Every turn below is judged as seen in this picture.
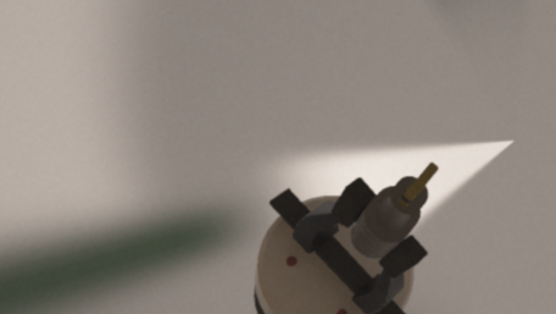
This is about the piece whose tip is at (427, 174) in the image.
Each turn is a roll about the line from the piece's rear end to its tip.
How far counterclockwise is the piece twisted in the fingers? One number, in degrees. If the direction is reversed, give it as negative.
10
